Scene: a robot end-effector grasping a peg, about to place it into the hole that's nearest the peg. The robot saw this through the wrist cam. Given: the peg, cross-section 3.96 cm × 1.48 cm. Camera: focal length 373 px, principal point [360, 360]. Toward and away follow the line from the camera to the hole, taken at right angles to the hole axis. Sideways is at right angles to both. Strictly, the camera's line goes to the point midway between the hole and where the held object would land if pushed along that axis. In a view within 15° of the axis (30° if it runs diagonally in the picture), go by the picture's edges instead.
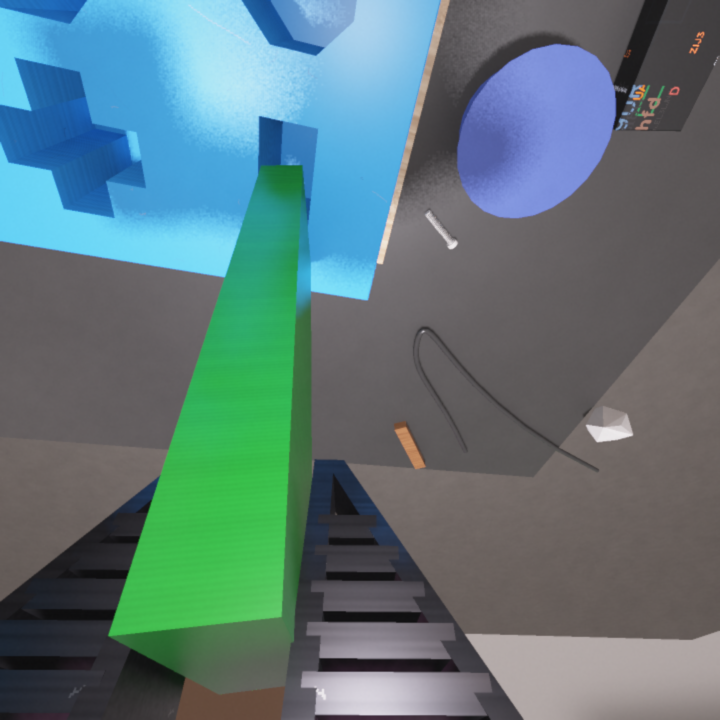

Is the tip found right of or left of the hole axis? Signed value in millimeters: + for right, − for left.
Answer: +5.2

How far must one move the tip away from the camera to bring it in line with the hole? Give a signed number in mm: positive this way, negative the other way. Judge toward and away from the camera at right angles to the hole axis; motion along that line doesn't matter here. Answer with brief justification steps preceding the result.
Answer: Tip at [288, 219], hole at [284, 189]
Gap along the axis ≈ 2.7 mm
Pushed straight in, it lands at [289, 217]
Its miss has a component of 22.5 px away from the camera
Scale that way ≈ 2.49 px/mm
Offset = 22.5 / 2.49 = 9.0 mm
Answer: -9.0

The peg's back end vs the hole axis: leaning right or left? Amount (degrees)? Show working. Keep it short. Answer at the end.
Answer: Tip at [288, 219]
50 mm back along its center line: [281, 287]
If it were straight, that would be at [265, 284]
The difference has a component of 15.3 px right
At about 3.51 px/mm, that's 15.3 / 3.51 = 4.4 mm
Its back end leans asin(4.4 / 50) = 5° that way, so its tip points left
Answer: Right, 5 deg

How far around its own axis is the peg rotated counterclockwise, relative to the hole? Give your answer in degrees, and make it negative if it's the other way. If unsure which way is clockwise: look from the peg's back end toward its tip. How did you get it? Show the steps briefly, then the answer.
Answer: Across its tip, its midline runs from [269, 220] to [307, 219]
Matched to the hole, that would run from [269, 216] to [307, 222]
So it's rolled about 10° counterclockwise
Answer: +10

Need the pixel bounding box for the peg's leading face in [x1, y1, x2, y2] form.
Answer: [260, 164, 310, 265]

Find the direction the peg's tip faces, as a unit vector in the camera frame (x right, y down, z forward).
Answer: [-0.10, -0.68, 0.73]

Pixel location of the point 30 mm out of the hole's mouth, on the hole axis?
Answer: [271, 220]

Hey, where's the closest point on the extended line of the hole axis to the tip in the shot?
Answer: [283, 192]
